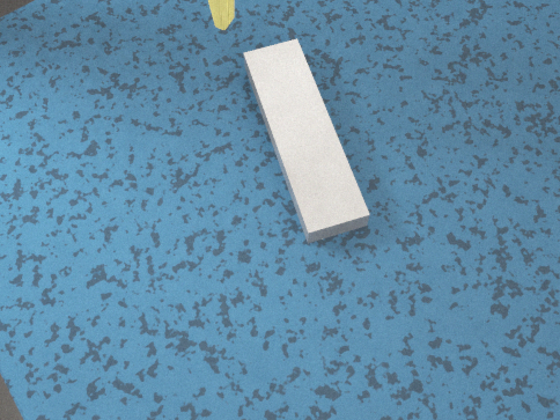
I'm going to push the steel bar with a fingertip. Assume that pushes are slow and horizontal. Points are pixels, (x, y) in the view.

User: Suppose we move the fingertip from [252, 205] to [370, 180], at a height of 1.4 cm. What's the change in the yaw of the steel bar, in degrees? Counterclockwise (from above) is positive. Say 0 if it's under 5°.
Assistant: 35

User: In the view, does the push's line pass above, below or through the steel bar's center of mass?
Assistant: Below it

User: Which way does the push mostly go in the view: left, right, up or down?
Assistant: right
